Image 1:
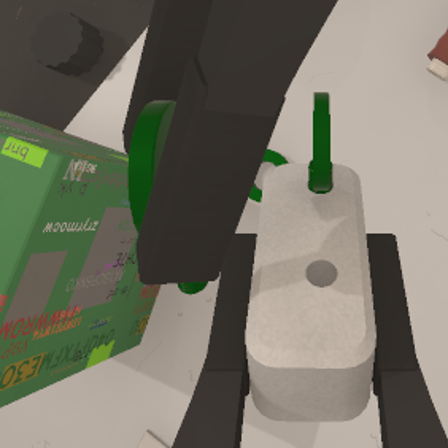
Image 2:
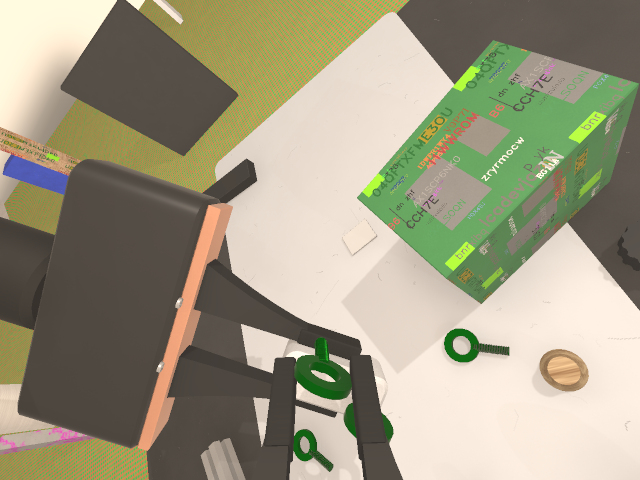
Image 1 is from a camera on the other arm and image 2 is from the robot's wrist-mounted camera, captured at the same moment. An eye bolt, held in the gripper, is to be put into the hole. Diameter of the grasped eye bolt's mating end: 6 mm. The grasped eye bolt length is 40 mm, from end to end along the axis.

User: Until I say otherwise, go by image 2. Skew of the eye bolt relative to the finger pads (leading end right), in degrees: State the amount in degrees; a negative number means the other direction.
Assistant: -1

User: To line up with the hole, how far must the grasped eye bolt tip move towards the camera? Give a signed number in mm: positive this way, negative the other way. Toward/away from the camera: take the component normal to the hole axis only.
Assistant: -25

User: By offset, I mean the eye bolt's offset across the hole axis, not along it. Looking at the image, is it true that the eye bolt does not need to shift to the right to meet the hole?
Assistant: Yes

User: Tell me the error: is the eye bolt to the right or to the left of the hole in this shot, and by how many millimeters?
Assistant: To the right, 3 millimeters

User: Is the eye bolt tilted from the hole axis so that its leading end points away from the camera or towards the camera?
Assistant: away

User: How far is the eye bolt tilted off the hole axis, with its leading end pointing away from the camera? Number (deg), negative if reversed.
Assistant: 3

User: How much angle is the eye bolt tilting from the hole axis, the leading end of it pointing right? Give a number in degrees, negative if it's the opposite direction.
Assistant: -1
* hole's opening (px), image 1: (321, 273)
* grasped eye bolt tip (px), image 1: (193, 281)
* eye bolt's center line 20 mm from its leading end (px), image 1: (174, 206)
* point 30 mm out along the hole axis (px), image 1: (323, 161)
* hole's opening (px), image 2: (314, 387)
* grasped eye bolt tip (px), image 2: (321, 343)
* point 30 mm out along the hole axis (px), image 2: (313, 433)
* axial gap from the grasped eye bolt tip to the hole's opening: 4 mm
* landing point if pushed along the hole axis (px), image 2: (321, 339)
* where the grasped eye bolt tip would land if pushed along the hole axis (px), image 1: (196, 295)

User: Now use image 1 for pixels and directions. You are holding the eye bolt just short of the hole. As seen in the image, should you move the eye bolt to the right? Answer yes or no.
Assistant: Yes
